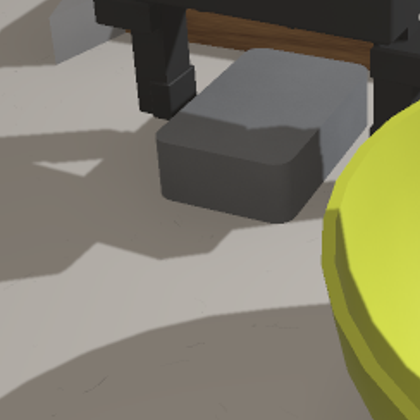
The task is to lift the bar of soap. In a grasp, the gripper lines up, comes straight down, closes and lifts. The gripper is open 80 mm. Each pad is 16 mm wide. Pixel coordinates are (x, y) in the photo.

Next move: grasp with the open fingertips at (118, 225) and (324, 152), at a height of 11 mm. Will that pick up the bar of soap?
No.
